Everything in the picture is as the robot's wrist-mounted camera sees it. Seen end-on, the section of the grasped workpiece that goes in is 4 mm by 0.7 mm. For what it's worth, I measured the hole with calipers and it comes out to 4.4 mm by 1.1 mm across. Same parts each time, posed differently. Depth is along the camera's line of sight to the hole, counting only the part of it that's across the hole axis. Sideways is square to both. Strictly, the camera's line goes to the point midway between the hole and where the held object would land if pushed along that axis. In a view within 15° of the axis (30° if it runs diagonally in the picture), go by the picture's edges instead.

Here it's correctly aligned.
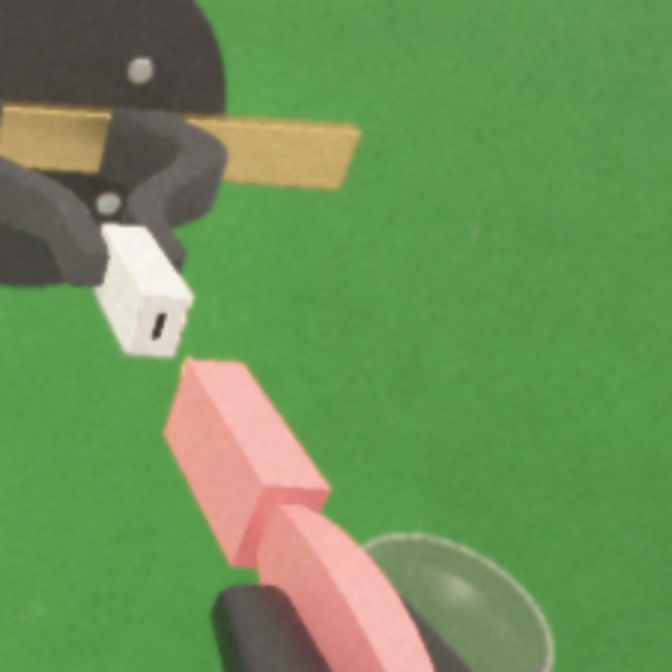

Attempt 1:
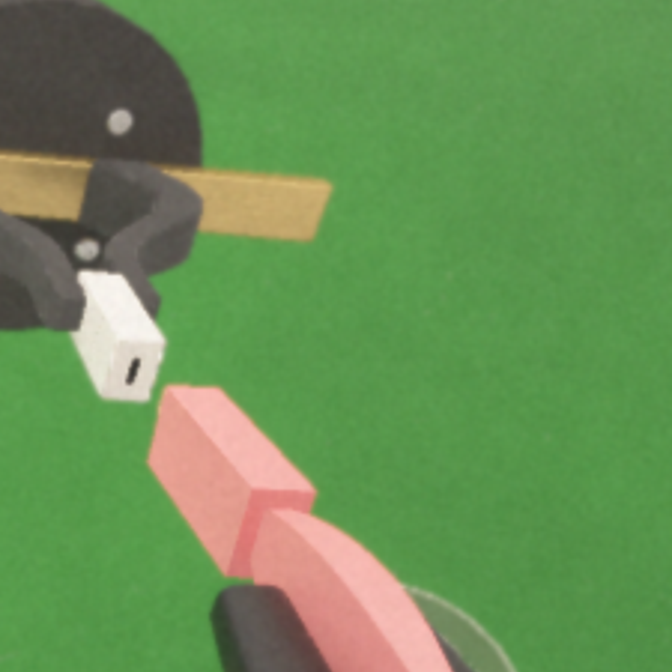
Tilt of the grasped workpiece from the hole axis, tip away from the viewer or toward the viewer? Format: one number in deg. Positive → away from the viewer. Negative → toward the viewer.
3
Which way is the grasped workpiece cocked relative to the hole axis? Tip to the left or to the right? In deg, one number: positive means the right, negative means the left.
-5
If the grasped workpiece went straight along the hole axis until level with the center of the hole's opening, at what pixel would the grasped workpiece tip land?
(139, 361)

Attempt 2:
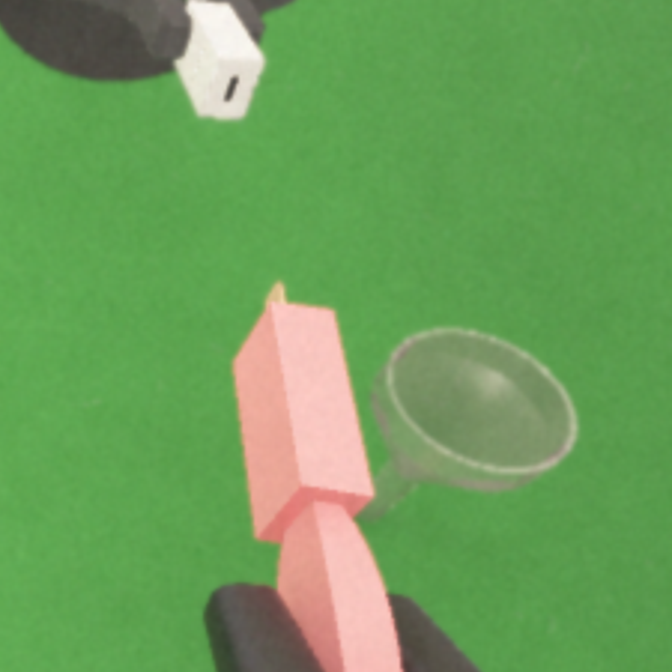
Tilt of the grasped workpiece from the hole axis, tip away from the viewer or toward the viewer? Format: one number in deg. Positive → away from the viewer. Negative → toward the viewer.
-6
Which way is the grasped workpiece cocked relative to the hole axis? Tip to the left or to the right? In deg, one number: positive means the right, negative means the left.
10
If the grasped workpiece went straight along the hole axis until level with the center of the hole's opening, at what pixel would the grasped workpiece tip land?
(185, 99)

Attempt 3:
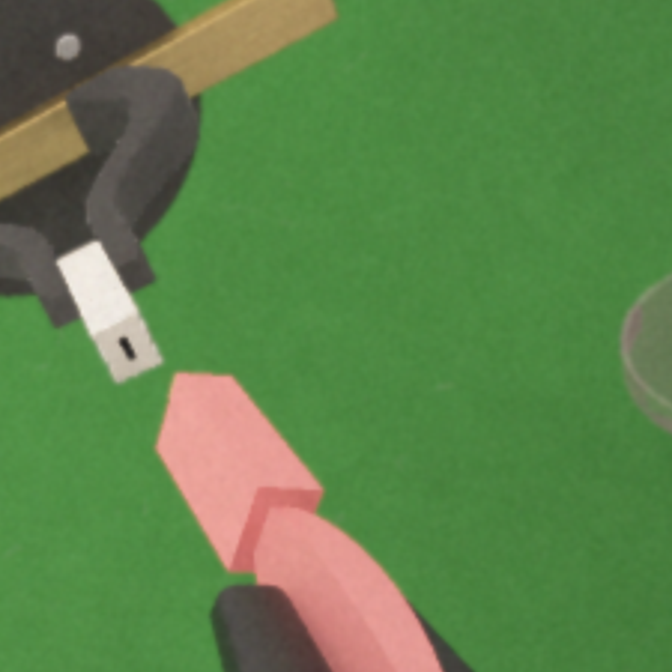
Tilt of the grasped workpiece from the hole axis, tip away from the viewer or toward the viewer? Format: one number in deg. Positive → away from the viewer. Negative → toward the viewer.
3
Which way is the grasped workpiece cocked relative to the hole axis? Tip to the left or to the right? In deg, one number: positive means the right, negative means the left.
-3
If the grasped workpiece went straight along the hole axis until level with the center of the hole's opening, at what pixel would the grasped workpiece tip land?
(148, 339)

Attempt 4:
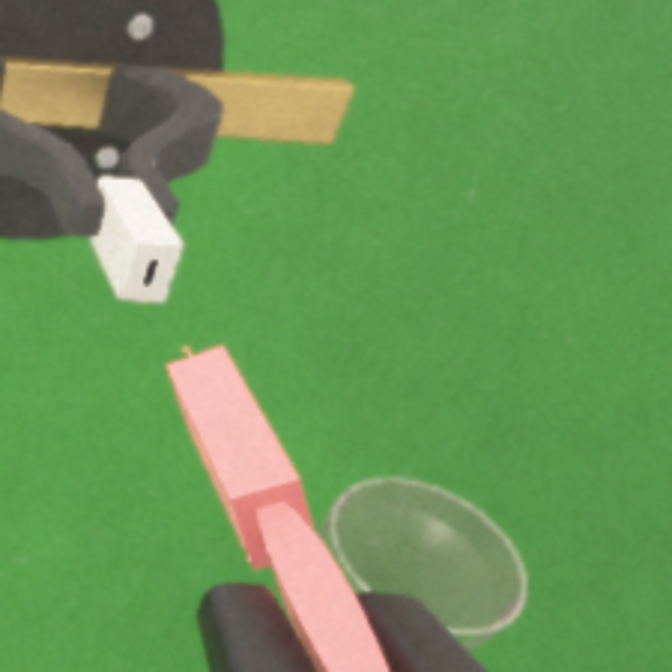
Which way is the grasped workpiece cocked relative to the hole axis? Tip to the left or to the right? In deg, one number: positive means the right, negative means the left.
1
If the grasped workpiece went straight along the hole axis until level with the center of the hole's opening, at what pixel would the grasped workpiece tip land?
(142, 272)

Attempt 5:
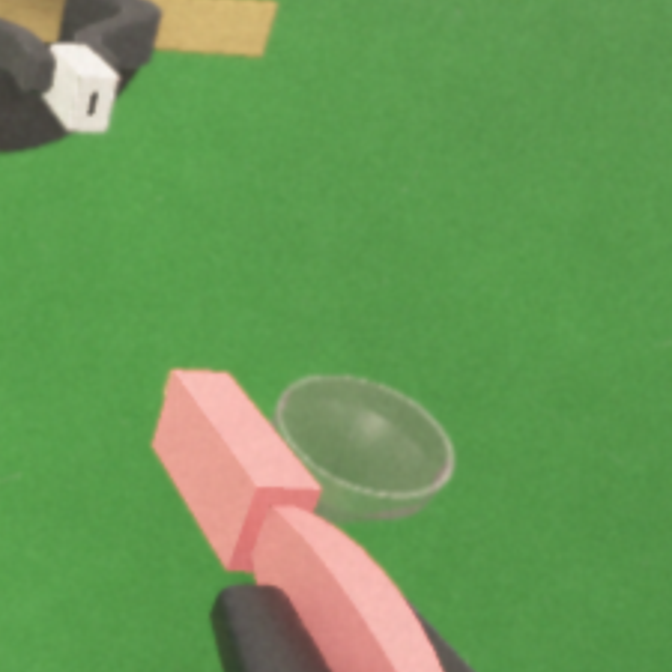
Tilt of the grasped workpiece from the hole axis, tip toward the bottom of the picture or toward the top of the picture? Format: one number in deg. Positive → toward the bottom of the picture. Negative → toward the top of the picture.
2
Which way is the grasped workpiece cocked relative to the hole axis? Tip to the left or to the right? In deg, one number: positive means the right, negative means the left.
-1
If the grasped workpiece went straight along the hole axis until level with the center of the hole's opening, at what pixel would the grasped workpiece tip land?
(66, 206)
